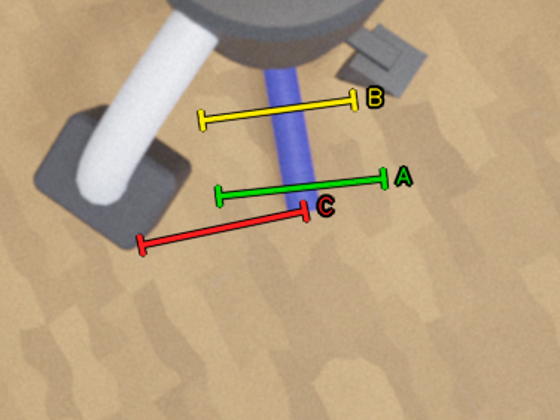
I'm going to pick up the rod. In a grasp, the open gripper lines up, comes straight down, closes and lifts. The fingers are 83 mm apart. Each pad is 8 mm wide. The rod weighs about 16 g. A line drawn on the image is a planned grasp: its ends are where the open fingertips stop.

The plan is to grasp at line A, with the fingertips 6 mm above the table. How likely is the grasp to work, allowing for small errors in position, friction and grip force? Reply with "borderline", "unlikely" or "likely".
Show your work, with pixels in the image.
Open fingertips: [218, 196] and [383, 178]
Way in: clear.
The fingers overlap it by 11 mm from their tips.
Width at the pads: 17 mm
Once gripped, the pads press on it head-on.
Weight: about 16 g
Center of mass: [289, 129], 29 mm horizontally from the middle of where it's gripped
The pads can hold that.
Answer: likely
